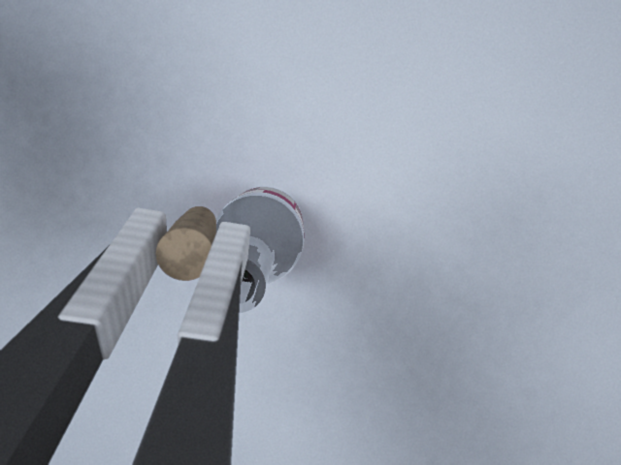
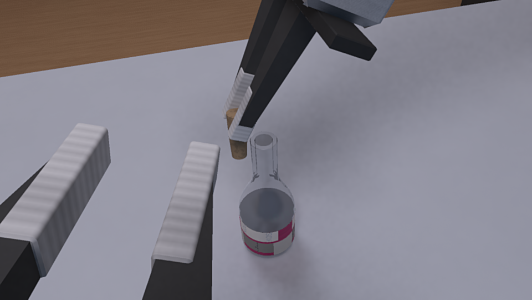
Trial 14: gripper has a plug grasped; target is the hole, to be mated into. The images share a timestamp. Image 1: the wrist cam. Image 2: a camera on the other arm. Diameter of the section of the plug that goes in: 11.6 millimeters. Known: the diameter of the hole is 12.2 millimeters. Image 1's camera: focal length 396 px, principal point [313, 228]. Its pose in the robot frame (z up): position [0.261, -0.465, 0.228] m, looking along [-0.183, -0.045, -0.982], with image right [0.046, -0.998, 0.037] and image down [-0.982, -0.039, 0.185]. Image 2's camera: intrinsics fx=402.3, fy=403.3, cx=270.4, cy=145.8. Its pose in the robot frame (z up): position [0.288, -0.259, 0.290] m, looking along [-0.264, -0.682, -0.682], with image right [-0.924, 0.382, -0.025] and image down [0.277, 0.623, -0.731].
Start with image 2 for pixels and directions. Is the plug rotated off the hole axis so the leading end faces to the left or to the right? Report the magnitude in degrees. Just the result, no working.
1 degree left
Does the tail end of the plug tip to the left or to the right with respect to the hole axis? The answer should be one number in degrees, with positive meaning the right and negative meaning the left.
1
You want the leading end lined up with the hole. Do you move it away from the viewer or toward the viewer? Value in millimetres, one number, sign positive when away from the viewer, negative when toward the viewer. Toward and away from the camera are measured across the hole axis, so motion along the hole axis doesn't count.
16.0
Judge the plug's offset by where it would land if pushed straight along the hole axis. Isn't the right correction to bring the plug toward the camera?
No
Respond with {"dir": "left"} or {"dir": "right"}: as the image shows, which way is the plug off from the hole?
{"dir": "left"}
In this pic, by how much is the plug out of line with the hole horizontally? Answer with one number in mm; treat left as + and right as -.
+16.4 mm
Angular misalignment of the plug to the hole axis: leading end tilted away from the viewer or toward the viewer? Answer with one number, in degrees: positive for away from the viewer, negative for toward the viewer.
-9
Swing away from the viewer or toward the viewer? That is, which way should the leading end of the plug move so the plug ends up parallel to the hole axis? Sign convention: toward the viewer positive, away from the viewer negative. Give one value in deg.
-9
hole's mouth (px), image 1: [235, 285]
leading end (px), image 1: [199, 222]
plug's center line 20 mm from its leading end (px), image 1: [191, 241]
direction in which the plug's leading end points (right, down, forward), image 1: [-0.17, -0.25, 0.95]
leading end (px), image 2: [239, 155]
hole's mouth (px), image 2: [263, 140]
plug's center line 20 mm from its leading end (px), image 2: [237, 128]
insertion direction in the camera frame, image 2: [0.02, 0.73, 0.68]
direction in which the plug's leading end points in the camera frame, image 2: [0.02, 0.83, 0.56]
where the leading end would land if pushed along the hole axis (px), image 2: [239, 158]
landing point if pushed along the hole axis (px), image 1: [202, 220]
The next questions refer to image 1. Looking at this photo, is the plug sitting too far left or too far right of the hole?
It's sitting too far left.
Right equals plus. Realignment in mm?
9.4 mm
